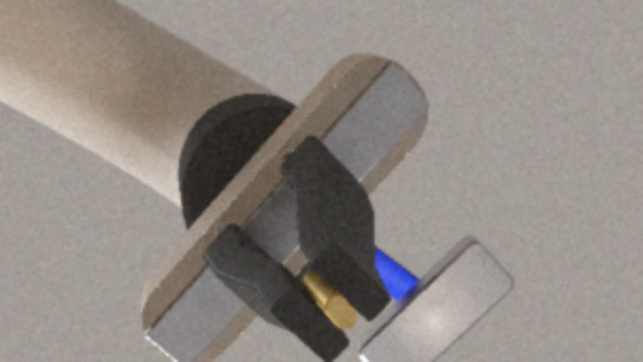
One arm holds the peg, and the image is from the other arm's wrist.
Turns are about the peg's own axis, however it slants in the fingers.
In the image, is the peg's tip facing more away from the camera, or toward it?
Toward
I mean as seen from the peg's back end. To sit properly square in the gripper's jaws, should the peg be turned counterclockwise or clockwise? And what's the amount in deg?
Clockwise, 5°
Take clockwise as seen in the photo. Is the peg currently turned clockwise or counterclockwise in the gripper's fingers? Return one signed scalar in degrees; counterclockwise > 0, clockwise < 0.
-5
